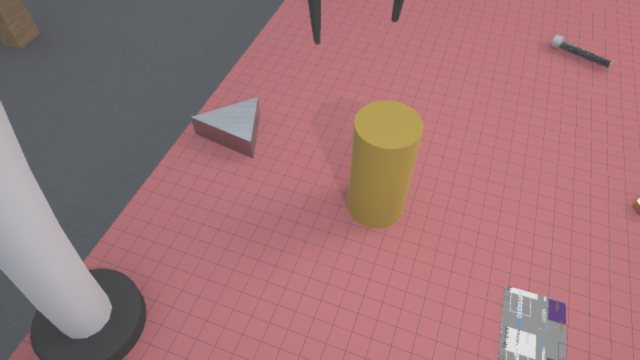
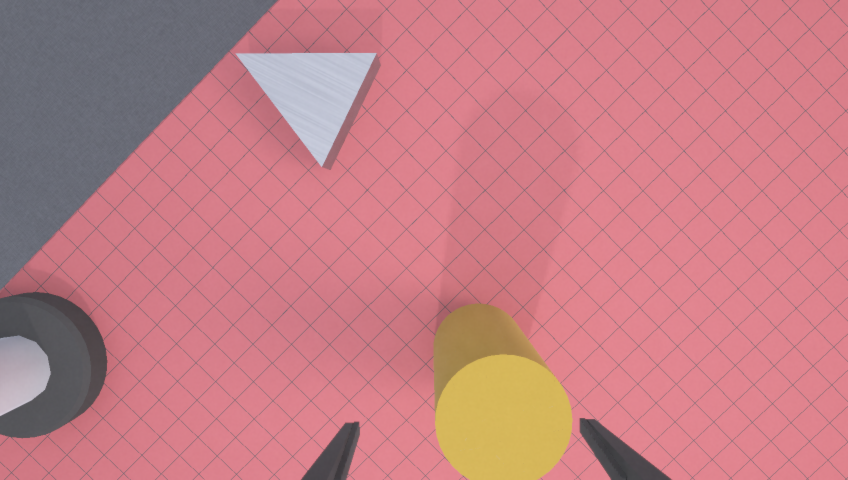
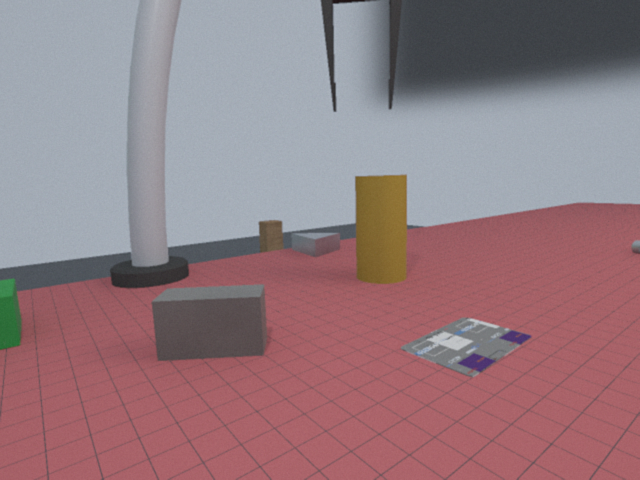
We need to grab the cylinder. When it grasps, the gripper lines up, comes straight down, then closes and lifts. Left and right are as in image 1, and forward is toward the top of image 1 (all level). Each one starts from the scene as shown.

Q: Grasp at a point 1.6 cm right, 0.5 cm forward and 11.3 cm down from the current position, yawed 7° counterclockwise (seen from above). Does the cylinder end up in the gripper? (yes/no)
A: no

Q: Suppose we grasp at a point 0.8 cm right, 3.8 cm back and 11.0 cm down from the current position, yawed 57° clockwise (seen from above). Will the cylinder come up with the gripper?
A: No

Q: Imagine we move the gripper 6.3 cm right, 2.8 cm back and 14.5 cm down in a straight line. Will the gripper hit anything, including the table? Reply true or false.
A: true

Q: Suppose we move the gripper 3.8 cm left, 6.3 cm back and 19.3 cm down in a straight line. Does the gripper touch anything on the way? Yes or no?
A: Yes
